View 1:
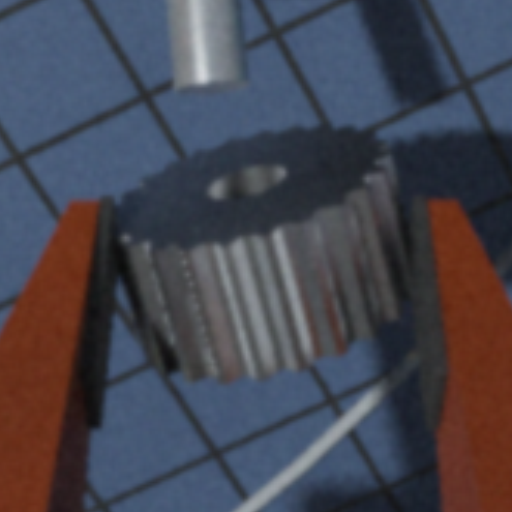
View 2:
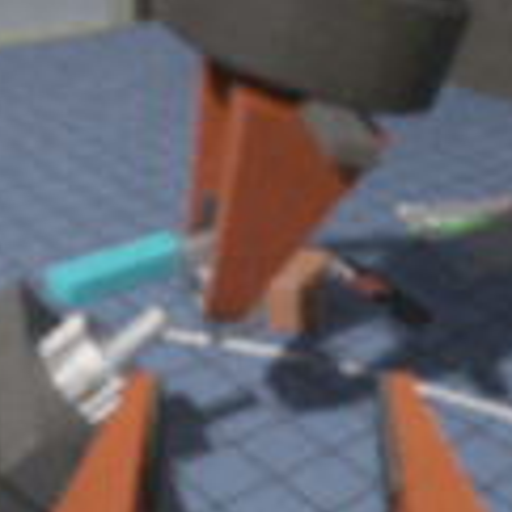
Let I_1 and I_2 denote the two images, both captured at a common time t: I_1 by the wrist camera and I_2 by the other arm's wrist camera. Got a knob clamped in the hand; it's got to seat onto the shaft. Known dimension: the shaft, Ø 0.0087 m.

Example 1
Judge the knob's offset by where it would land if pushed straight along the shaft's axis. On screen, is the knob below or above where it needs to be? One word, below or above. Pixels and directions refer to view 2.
below
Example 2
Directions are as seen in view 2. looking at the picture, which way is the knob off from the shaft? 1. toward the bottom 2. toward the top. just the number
1
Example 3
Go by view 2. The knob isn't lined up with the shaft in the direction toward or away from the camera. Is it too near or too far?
Too far
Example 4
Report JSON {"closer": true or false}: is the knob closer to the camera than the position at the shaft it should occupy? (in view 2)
{"closer": false}
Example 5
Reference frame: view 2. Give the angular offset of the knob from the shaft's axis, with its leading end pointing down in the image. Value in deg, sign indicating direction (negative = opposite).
-17
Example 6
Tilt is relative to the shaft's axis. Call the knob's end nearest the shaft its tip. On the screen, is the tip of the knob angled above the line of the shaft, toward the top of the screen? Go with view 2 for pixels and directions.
Yes
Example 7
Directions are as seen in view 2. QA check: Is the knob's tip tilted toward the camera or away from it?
The tip is tilted 21° toward the camera.
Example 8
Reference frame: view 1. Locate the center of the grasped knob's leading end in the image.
[247, 181]
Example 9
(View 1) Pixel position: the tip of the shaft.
[212, 87]
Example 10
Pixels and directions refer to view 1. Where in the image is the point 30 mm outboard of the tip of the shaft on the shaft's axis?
[238, 361]
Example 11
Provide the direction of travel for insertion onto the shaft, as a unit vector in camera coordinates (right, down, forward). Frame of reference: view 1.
[-0.11, -0.95, 0.30]
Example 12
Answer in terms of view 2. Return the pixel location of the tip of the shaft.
[165, 315]
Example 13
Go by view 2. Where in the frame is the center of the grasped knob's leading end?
[196, 294]
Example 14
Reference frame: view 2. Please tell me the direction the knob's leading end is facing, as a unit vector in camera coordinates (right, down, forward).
[-0.88, 0.33, -0.34]
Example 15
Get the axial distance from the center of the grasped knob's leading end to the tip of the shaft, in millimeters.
10.7
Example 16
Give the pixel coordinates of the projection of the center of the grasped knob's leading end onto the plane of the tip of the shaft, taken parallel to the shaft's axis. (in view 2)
[169, 316]
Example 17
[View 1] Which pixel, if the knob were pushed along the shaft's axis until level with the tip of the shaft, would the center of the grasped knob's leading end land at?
[237, 89]
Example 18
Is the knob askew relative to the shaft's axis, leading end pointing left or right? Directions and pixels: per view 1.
left
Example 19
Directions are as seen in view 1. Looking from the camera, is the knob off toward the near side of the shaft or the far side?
Far side
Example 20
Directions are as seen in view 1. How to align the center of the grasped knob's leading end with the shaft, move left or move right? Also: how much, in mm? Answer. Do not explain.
2.9 mm left
